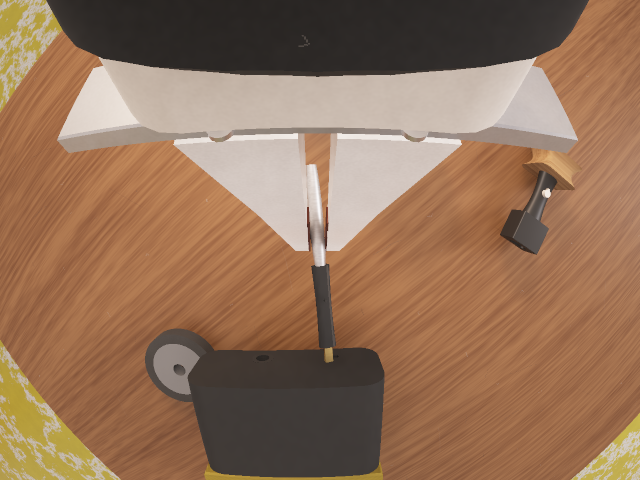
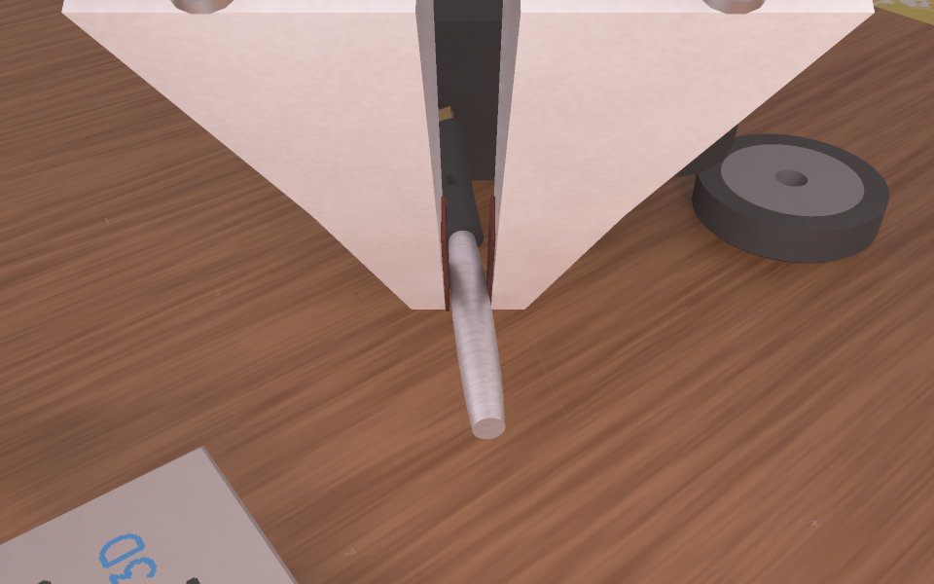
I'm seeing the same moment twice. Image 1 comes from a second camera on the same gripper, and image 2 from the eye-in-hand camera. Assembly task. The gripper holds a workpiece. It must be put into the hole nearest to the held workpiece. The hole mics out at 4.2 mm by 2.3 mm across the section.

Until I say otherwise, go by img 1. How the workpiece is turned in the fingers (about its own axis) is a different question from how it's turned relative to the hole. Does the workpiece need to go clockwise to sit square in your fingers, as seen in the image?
Yes
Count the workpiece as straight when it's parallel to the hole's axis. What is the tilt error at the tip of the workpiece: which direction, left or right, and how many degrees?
Right, 3°
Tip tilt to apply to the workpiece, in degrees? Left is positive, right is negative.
+3°
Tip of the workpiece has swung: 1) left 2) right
2
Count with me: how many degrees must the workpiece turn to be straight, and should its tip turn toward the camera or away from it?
2 degrees, away from the camera.
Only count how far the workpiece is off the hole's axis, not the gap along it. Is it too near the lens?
Yes
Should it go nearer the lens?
No
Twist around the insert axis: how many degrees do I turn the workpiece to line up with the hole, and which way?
17°, clockwise
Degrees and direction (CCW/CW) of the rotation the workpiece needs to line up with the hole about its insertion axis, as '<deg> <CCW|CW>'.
17 CW
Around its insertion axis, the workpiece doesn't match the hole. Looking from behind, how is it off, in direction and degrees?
Counter-clockwise by 17°
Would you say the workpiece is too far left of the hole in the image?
Yes
